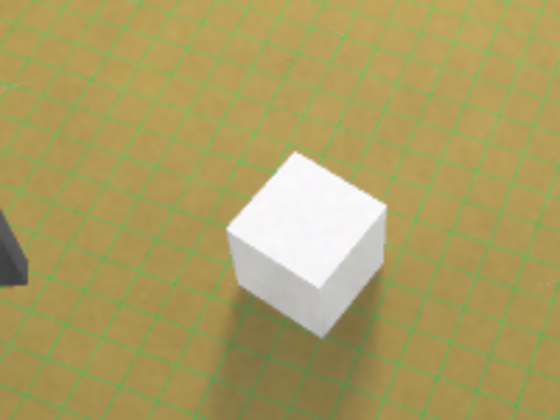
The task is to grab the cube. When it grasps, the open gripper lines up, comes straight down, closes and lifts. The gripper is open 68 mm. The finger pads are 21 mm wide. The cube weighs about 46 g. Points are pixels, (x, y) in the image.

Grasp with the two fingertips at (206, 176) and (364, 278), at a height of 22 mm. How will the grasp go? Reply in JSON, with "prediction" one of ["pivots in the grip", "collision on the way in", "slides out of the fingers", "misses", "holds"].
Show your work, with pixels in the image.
Way in: clear.
The fingers overlap it by 15 mm from their tips.
Width at the pads: 36 mm
Once gripped, the pads press on it head-on.
Weight: about 46 g
Center of mass: (309, 246), 0 mm horizontally from the middle of where it's gripped
The pads can hold that.
Answer: {"prediction": "holds"}
